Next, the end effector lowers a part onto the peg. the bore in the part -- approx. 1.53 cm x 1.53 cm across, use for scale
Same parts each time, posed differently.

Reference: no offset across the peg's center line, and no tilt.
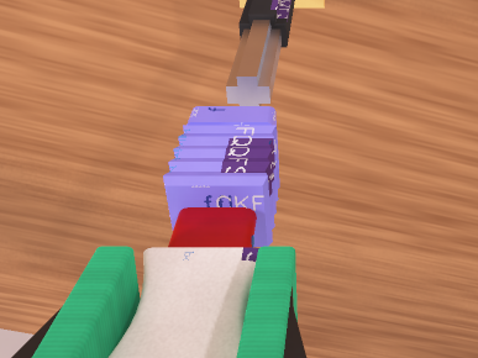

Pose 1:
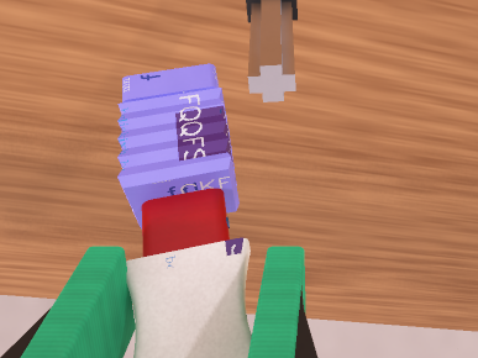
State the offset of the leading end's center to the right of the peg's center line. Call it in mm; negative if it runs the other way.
-26.8
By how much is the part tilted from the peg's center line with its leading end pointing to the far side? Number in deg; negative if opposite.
-10
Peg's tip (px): (272, 84)

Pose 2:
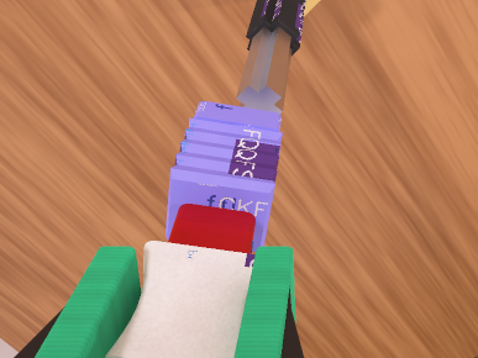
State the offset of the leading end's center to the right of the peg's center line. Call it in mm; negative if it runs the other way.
-4.5
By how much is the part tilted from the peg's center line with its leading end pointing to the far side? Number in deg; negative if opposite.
0
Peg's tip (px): (259, 104)

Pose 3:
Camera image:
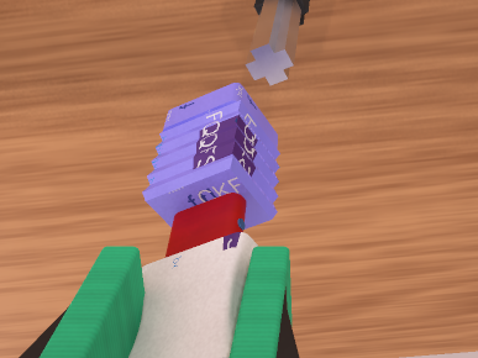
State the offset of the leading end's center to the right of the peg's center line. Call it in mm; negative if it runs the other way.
-8.9
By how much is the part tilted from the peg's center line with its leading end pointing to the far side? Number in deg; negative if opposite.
-5
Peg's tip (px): (269, 65)

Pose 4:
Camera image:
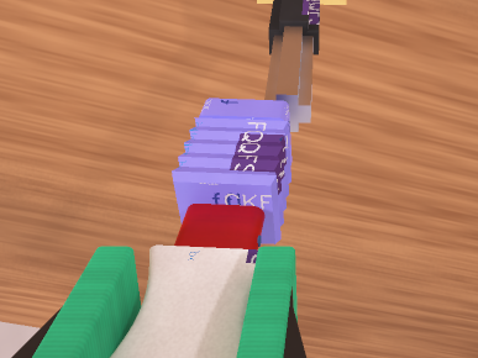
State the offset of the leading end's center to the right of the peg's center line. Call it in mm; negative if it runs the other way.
-10.2
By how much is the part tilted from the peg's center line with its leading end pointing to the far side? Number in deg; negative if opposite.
-1
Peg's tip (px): (287, 113)

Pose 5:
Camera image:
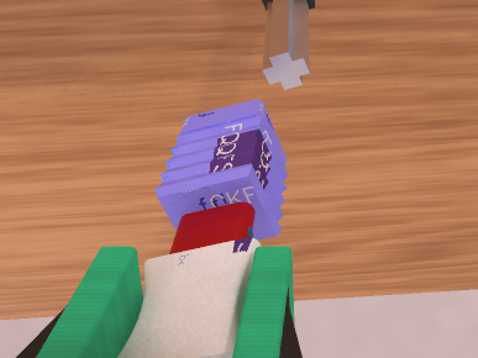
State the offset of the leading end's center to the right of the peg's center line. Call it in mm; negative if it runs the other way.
-13.4
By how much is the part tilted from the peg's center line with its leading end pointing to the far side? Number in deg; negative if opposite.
+7
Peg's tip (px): (286, 71)

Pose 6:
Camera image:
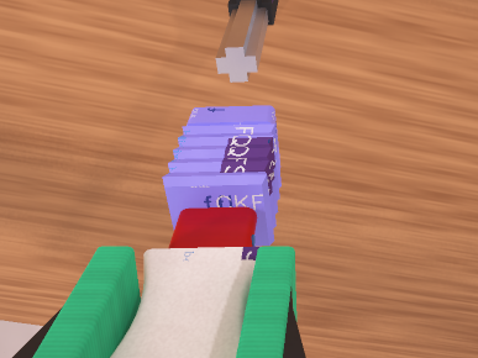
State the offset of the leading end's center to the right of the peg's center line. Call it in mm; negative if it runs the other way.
+6.2
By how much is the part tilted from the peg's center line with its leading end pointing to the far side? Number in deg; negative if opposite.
-1
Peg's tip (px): (236, 65)
